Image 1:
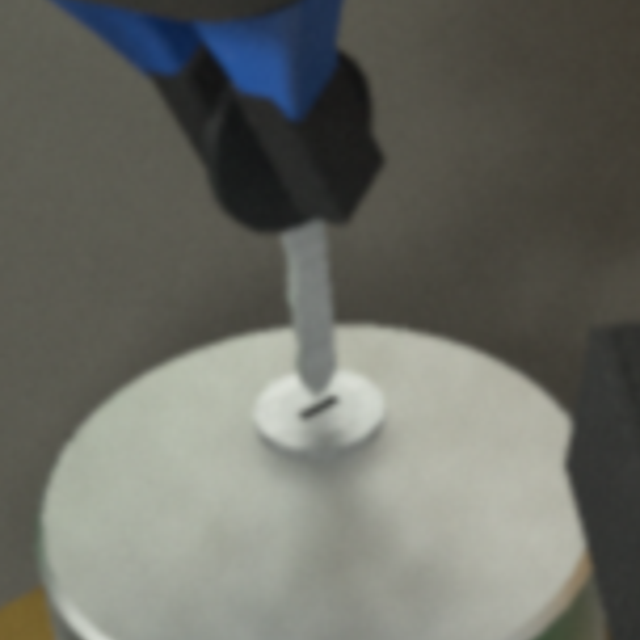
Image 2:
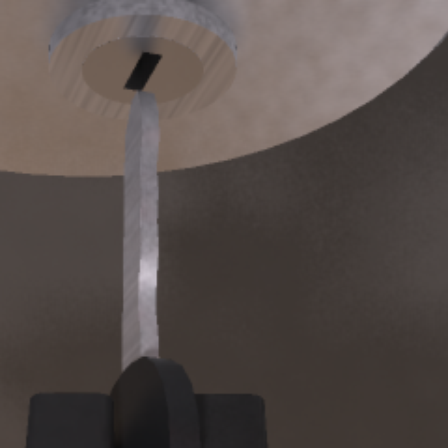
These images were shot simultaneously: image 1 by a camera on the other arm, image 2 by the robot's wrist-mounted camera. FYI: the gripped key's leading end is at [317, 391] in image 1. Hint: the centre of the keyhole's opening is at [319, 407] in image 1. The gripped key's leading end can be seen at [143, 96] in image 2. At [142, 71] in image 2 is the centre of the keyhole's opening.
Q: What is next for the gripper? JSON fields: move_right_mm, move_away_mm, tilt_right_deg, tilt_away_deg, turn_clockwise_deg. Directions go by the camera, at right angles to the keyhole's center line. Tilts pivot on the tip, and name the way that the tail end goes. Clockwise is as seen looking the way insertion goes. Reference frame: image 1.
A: {"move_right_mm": 0.0, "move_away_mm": -0.1, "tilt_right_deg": 0, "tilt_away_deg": 0, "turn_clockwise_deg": 0}

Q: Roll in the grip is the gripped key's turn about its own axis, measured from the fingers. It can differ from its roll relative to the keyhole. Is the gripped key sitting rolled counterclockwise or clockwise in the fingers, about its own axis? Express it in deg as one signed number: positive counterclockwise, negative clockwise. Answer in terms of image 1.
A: -18
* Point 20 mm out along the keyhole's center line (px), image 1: [308, 298]
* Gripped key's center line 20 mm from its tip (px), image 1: [306, 281]
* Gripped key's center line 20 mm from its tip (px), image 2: [141, 274]
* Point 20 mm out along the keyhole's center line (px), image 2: [140, 247]
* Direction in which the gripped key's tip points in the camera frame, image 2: [0.01, -0.98, 0.21]
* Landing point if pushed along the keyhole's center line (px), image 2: [143, 72]
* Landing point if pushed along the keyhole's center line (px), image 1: [318, 407]
